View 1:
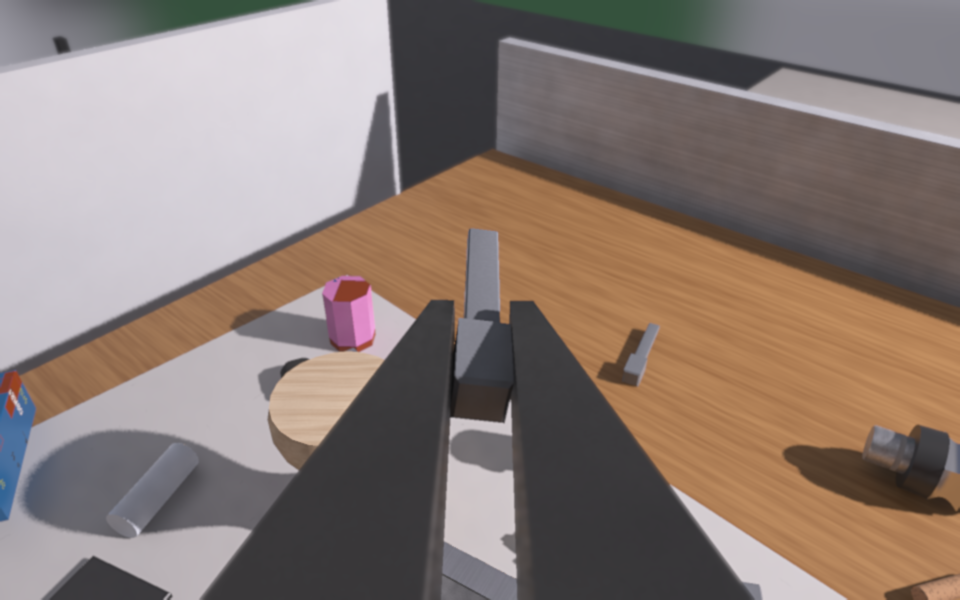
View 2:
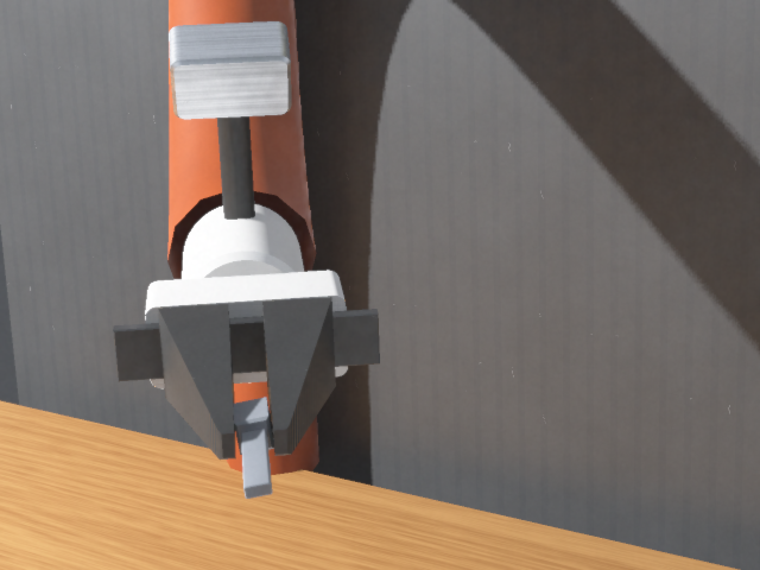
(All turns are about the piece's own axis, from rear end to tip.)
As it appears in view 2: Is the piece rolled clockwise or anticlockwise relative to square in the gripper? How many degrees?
8° anticlockwise
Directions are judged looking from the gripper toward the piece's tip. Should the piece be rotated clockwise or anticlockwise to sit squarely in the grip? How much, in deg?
8° anticlockwise
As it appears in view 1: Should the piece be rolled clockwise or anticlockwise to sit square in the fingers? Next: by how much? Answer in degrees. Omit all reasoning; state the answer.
8° anticlockwise
